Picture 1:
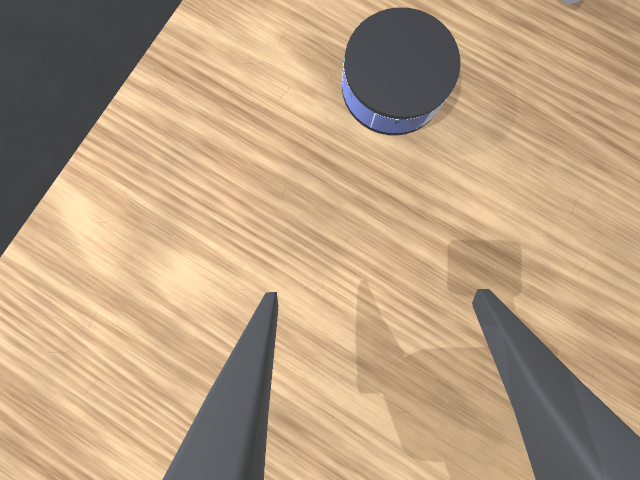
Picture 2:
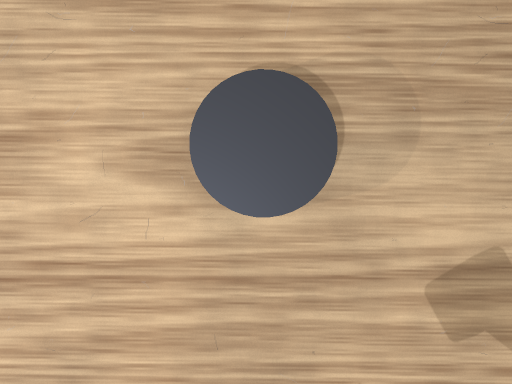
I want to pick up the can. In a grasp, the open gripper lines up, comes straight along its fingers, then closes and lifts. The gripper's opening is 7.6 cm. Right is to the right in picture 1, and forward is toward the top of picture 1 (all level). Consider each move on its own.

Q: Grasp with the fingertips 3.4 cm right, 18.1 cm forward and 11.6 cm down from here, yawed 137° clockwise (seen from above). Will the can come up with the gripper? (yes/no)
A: no

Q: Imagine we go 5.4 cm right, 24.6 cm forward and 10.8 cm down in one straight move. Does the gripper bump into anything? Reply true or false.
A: false

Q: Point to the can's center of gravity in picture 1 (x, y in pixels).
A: (397, 74)

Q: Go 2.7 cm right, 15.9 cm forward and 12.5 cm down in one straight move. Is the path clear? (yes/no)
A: no

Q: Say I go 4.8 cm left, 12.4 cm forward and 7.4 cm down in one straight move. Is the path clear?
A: Yes.

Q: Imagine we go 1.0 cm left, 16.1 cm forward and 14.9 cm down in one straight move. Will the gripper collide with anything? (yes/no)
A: yes

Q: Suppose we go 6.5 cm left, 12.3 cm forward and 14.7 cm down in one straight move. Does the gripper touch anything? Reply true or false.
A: true
